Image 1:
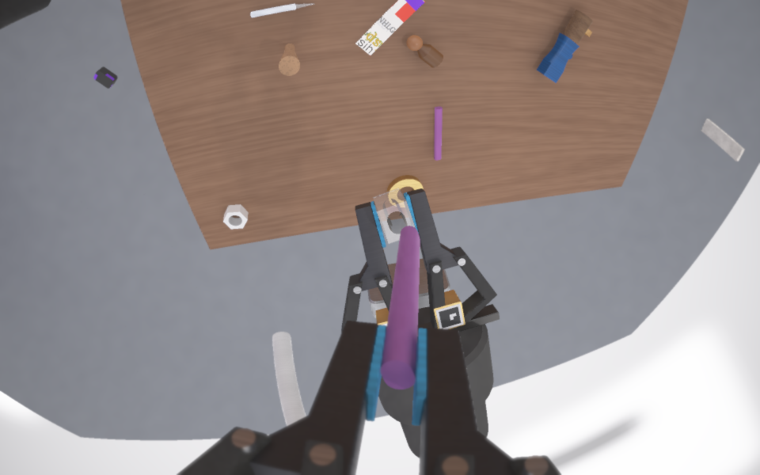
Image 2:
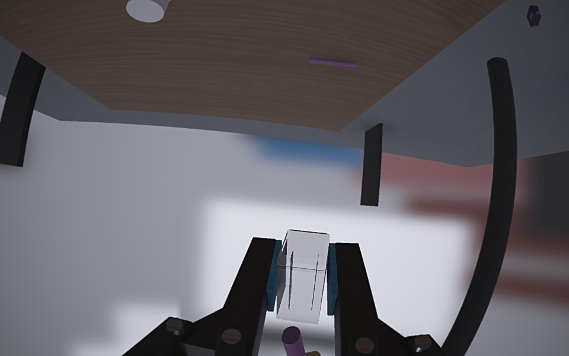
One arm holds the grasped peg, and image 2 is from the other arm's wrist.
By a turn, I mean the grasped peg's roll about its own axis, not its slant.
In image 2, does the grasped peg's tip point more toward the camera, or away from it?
Toward
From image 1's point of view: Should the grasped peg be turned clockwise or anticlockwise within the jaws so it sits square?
Clockwise
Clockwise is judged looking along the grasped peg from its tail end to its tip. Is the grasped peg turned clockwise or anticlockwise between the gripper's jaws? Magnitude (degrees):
Anticlockwise, 22°
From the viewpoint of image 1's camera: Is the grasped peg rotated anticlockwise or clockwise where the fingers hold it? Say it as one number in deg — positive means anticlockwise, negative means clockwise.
22
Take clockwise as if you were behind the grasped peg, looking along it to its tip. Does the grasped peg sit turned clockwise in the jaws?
No
